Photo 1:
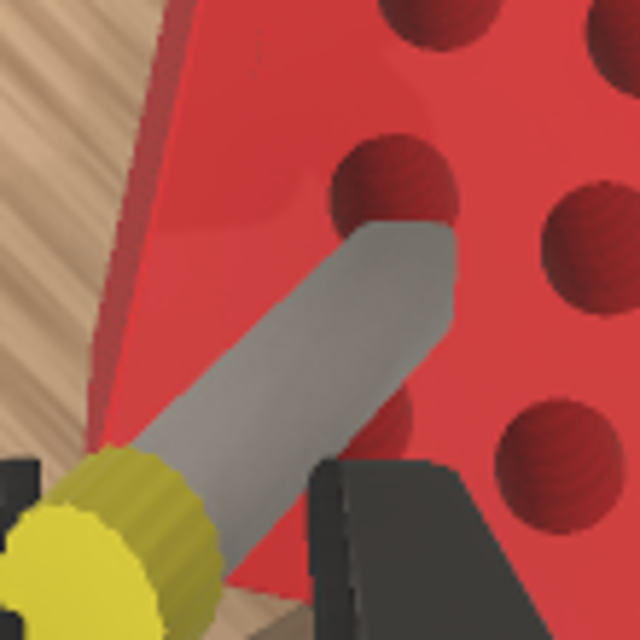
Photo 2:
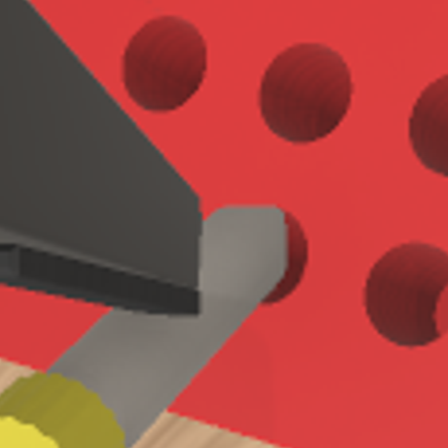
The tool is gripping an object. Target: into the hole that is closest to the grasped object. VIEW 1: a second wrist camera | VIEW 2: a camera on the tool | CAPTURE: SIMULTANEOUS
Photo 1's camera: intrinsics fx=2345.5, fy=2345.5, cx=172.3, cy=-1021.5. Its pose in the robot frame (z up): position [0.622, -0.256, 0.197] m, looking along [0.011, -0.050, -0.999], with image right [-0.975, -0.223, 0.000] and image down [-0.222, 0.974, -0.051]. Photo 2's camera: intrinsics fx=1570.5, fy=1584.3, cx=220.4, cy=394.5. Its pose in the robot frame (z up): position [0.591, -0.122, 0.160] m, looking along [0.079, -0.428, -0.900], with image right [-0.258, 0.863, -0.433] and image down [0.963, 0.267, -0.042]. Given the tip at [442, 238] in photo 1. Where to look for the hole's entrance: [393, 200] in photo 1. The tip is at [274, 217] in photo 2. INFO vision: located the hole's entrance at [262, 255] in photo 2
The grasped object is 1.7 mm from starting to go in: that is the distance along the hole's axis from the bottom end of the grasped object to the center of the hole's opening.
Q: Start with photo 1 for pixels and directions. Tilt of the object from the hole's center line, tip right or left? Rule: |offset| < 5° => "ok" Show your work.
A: Tip at [442, 238]
30 mm back along its center line: [232, 453]
If it were straight, that would be at [503, 495]
The difference has a component of 259.5 px left
At about 17.36 px/mm, that's 259.5 / 17.36 = 14.9 mm
Its rear end leans asin(14.9 / 30) = 30° that way, so its tip points right
Answer: Right
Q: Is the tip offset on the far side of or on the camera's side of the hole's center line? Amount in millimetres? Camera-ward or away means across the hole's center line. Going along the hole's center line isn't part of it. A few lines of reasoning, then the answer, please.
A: Photo 1: tip at [442, 238], hole at [393, 200]
Photo 2: tip at [274, 217], hole at [262, 255]
Let g be the gap along the axis, d the offset away from photo 1's camera, and s the offset to the right in photo 1
s ≈ 2.8 mm
In photo 1 it looks 2.9 mm out along the axis: 0.42 g + 0.91 d - 0.02 s = 2.9
In photo 2 it looks -0.1 mm out along the axis: 0.43 g - 0.81 d + 0.41 s = -0.1
Solving: g = 1.7 mm, d = 2.5 mm
Answer: Far side, 2.5 mm
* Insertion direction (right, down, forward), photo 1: [0.00, 0.05, 1.00]
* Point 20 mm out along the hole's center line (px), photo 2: [161, 225]
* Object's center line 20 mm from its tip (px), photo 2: [181, 313]
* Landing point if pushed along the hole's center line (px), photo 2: [282, 220]
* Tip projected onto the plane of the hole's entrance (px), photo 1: [440, 226]
